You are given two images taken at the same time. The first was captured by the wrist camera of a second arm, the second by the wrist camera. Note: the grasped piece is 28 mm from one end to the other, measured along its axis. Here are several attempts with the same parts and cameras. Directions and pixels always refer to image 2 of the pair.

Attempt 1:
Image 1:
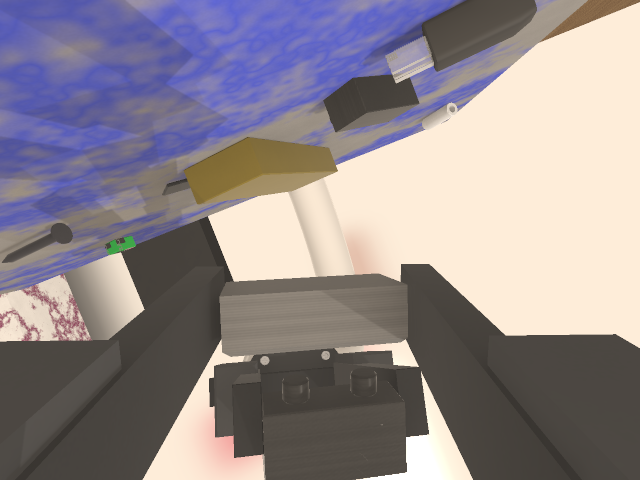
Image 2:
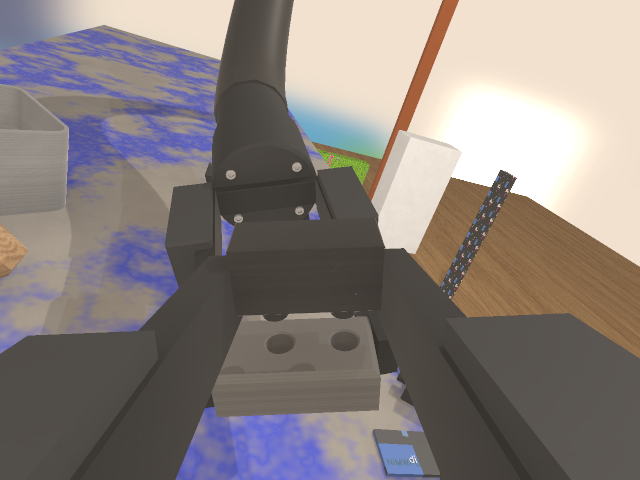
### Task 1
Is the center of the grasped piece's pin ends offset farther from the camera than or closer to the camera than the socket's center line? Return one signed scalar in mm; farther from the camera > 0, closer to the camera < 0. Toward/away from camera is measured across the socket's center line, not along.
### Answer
0
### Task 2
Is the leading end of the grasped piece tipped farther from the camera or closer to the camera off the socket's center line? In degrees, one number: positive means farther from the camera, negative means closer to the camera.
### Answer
0
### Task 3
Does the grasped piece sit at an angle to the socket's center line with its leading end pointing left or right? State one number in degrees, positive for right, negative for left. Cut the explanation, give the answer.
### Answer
0
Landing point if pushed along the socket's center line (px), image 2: (311, 341)

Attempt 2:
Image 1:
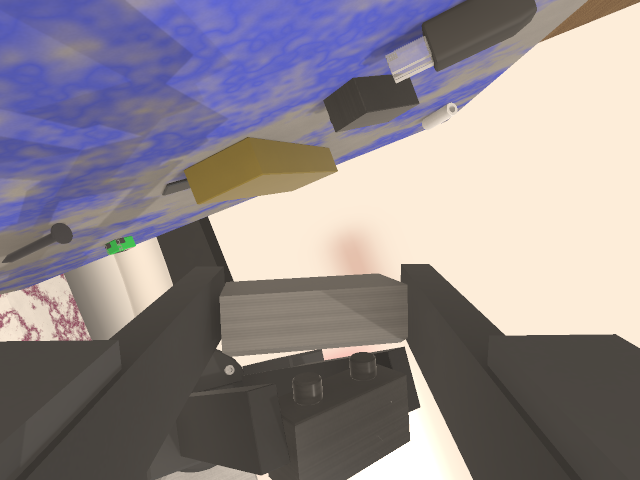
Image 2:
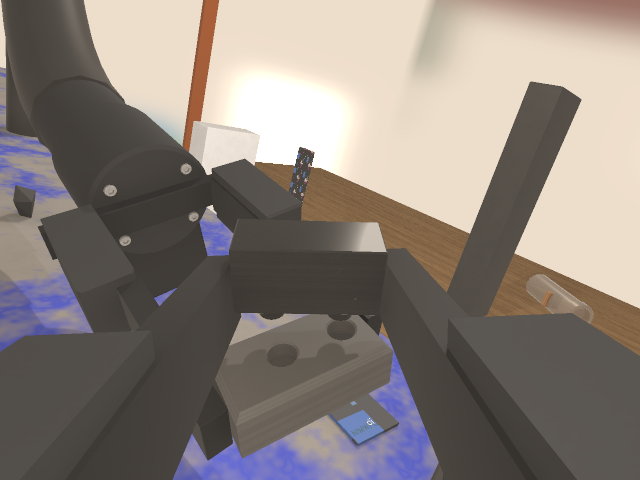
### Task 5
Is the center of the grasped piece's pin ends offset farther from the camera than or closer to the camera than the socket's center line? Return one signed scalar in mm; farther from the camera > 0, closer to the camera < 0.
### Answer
5
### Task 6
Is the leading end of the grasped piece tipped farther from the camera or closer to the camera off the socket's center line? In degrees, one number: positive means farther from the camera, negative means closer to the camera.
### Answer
1
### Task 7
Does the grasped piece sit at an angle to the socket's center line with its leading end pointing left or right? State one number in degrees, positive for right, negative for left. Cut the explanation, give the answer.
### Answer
-3
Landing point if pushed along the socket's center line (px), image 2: (306, 329)

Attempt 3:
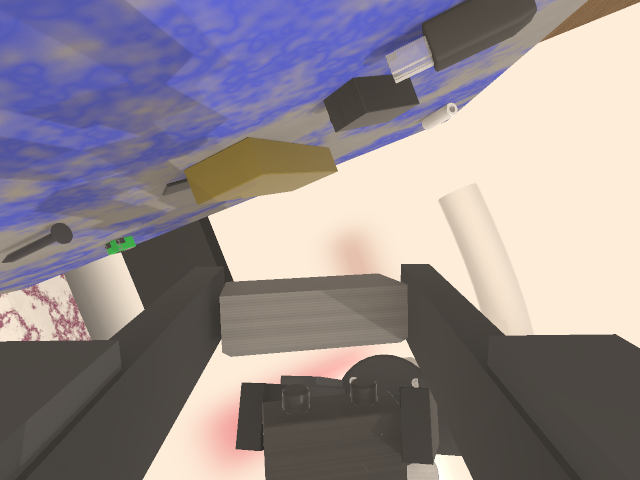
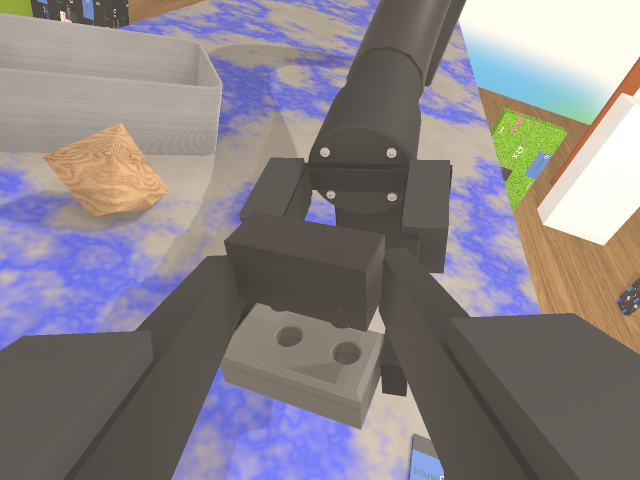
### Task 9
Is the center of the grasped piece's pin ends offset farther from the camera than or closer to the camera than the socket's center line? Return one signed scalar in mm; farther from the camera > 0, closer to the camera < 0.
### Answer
0
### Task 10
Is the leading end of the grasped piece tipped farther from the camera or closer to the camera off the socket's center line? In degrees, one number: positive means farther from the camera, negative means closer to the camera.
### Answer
0
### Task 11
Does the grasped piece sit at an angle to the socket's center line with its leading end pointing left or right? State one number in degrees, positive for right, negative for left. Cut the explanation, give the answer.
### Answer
0
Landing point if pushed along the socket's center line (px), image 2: (315, 343)

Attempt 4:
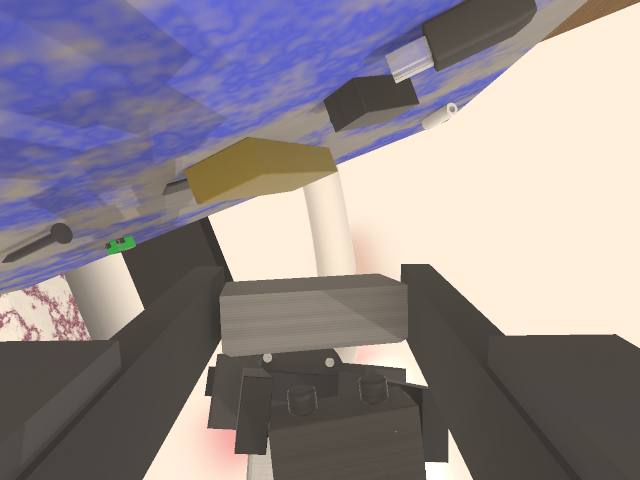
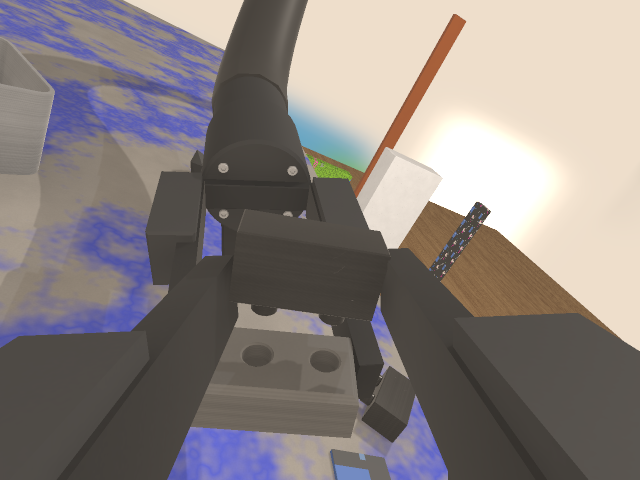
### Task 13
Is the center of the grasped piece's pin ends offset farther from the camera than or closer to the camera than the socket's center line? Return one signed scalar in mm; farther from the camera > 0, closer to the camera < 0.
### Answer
6
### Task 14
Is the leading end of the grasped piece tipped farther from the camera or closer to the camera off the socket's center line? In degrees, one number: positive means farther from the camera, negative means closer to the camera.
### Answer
-4
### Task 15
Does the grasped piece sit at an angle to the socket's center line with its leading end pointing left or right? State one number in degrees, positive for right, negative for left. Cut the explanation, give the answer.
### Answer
-3
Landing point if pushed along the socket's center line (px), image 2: (293, 342)

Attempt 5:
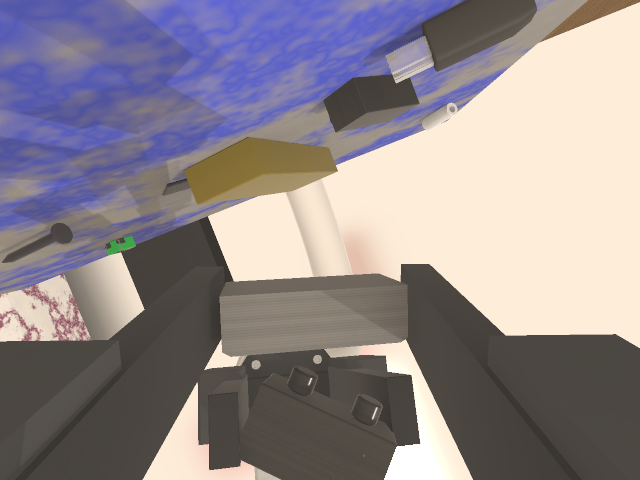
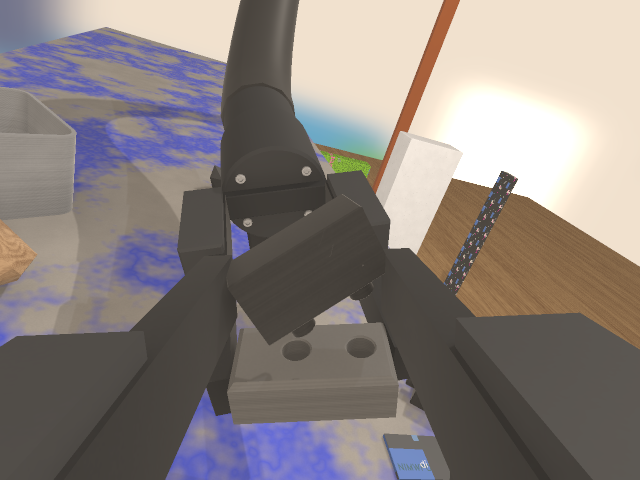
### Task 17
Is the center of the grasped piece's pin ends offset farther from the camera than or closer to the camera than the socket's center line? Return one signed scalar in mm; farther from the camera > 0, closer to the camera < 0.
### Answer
1
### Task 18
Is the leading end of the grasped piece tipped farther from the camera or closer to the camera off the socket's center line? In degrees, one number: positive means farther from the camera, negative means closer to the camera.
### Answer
-2
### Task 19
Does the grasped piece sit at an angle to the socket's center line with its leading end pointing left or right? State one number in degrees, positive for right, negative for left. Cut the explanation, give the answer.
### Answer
25
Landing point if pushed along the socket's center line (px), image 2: (334, 345)
